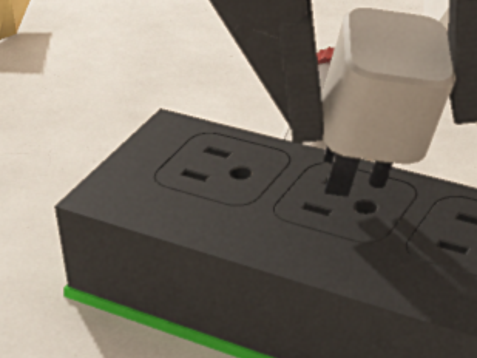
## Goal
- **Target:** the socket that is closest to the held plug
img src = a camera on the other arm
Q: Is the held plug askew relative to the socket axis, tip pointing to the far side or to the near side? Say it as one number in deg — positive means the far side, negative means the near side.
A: 6

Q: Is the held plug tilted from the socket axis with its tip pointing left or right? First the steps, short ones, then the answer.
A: Tip at (354, 180)
30 mm back along its center line: (384, 88)
If it were straight, that would be at (358, 79)
The difference has a component of 26.7 px right
At about 4.17 px/mm, that's 26.7 / 4.17 = 6.4 mm
Its rear end leans asin(6.4 / 30) = 12° that way, so its tip points left
So: left

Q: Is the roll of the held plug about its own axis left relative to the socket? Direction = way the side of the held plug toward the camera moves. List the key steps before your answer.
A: Across its tip, its midline runs from (323, 176) to (385, 184)
Matched to the socket, that would run from (326, 167) to (382, 194)
So it's rolled about 28° right
So: no
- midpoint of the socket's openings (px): (345, 201)
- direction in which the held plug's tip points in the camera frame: [-0.11, 0.65, 0.75]
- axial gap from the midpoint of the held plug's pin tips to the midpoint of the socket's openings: 6.4 mm
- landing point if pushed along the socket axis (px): (353, 200)
